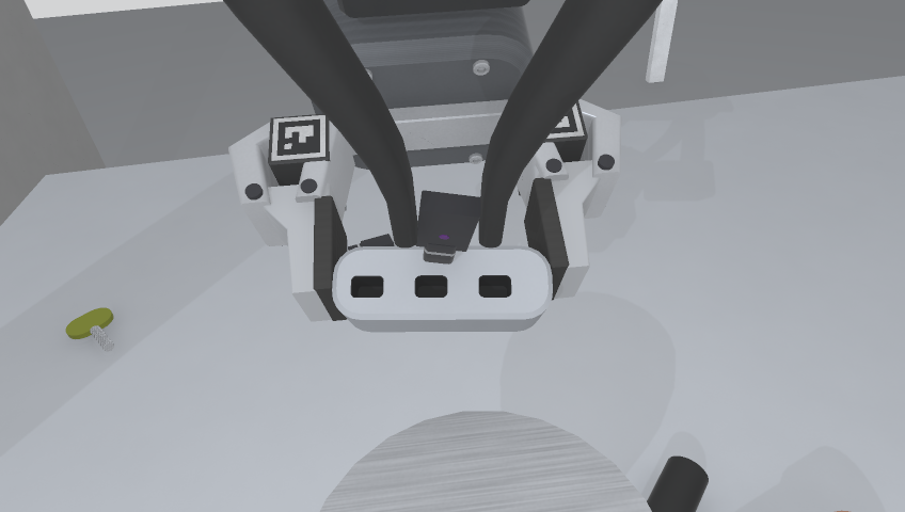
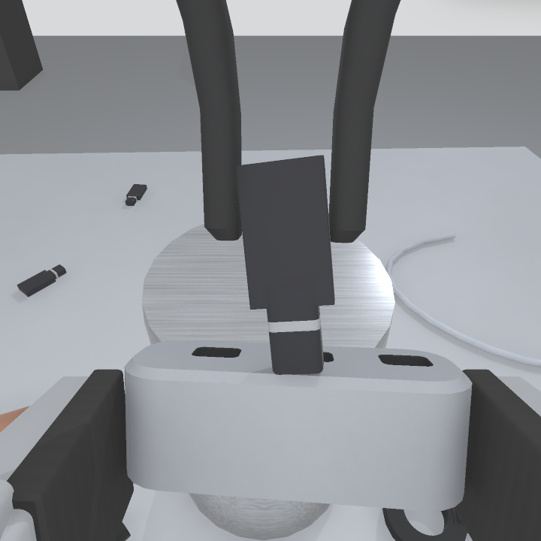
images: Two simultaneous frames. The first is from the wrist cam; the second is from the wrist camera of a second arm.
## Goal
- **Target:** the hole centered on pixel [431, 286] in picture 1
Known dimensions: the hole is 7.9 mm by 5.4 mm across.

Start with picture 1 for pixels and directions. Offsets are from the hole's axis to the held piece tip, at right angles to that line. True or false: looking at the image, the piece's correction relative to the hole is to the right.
False

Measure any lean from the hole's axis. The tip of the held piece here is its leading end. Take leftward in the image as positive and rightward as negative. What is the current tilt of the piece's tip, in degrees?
6°

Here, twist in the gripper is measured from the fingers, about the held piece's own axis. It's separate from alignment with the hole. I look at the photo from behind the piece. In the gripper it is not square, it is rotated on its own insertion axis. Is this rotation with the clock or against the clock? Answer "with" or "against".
with

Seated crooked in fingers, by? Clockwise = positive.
+5°

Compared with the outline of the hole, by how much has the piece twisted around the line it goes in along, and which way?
Clockwise, 5°.

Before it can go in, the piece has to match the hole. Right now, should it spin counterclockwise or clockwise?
counterclockwise

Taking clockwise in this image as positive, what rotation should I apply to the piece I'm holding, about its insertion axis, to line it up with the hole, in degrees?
-5°

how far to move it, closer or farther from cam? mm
closer, 8.1 mm
